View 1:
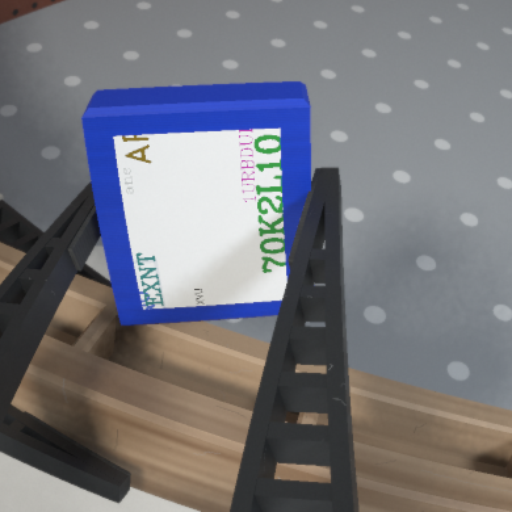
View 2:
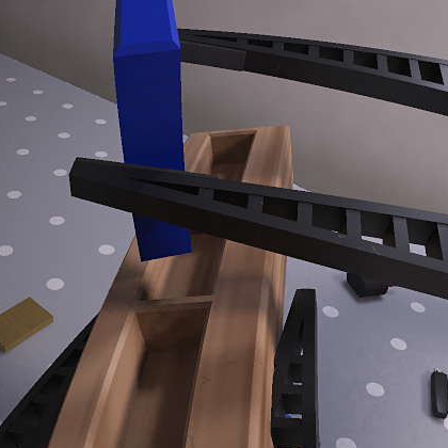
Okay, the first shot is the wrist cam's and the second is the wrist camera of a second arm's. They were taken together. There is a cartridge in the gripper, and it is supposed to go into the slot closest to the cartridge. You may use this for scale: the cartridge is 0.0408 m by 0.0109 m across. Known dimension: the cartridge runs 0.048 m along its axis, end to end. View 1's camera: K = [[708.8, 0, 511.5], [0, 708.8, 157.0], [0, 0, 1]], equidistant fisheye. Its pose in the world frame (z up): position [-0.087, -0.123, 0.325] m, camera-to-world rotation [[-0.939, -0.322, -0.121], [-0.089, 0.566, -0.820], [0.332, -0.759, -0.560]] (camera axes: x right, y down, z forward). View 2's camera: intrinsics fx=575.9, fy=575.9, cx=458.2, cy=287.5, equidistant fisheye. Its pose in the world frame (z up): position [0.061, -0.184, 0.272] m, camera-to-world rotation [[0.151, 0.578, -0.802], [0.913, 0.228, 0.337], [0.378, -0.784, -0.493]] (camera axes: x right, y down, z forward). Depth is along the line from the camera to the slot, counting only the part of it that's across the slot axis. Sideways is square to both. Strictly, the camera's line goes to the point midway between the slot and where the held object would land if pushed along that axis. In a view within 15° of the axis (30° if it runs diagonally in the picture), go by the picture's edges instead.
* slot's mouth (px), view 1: (200,365)
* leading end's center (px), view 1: (217,307)
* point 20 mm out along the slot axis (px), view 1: (214,286)
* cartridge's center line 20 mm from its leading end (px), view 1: (207,226)
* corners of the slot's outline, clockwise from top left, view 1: (117,311), (309,377), (297,422), (87,349)
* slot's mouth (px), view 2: (192,238)
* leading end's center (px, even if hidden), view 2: (157,198)
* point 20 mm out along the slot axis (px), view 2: (177,160)
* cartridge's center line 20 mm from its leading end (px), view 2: (149,125)
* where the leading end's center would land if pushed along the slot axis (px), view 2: (166,240)
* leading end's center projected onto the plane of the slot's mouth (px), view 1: (210,348)
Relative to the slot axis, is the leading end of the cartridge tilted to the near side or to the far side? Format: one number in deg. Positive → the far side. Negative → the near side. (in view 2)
15.8
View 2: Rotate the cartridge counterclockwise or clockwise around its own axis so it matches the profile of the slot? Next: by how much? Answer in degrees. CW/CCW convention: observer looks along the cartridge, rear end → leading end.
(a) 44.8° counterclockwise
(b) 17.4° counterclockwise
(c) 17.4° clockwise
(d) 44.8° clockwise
c
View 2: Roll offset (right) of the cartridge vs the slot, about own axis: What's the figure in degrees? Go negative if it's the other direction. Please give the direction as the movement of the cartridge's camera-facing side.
17.4
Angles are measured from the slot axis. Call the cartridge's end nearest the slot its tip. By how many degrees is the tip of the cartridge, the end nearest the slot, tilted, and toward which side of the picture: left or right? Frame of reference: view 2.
4.0° to the left
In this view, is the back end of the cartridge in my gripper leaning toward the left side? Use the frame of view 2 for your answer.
No
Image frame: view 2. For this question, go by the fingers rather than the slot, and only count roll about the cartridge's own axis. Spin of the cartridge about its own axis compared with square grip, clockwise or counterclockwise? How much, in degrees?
17.2° counterclockwise
